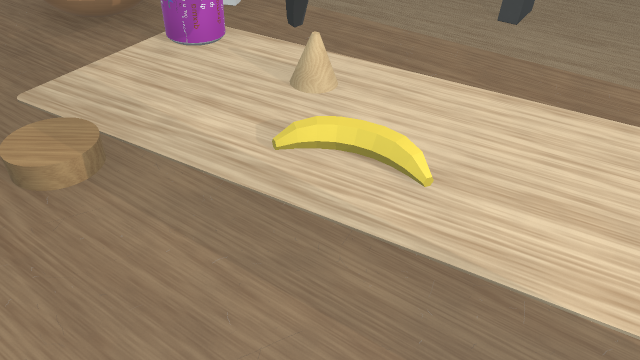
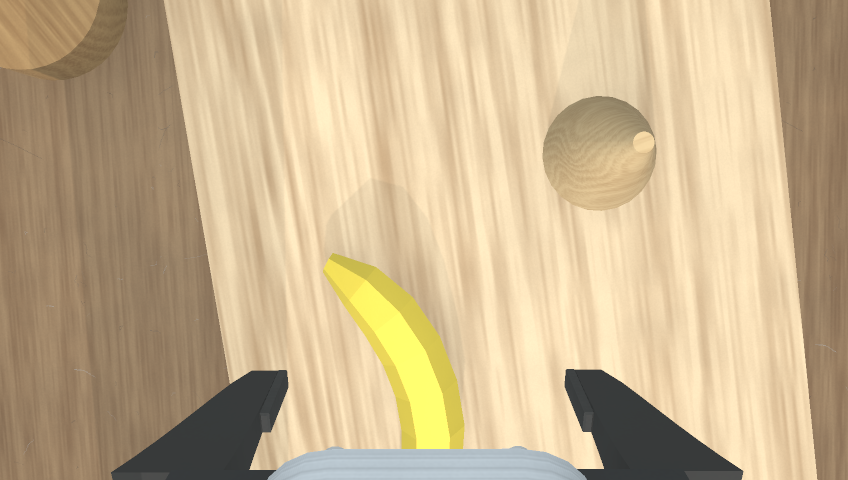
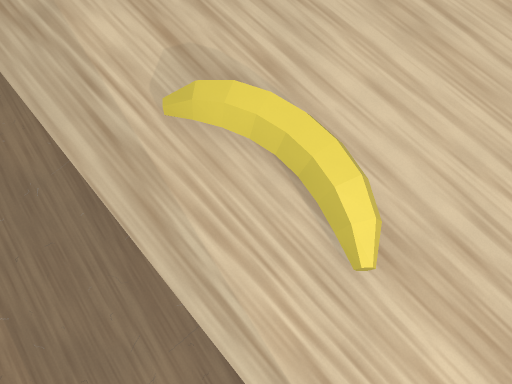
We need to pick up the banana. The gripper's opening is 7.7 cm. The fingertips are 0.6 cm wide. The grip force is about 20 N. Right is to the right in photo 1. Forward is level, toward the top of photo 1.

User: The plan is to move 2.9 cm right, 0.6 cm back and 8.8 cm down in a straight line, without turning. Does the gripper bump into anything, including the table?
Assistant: No.
